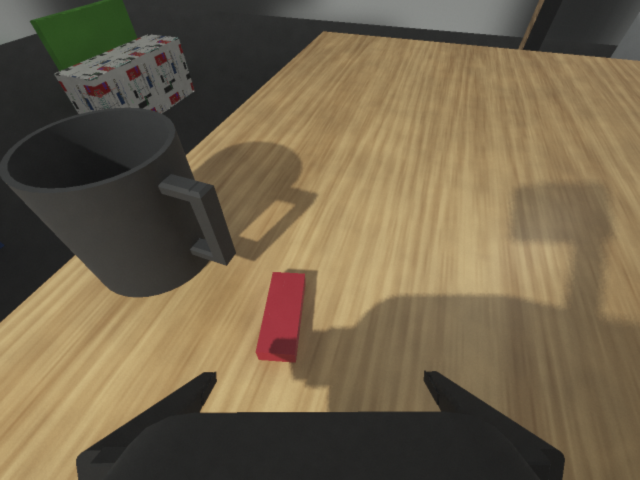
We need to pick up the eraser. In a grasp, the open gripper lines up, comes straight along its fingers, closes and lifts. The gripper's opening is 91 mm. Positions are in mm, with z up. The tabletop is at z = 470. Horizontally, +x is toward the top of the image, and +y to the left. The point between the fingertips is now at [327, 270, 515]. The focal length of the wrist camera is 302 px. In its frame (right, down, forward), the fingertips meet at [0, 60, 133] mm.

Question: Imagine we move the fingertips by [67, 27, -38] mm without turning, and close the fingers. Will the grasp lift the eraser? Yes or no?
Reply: Yes
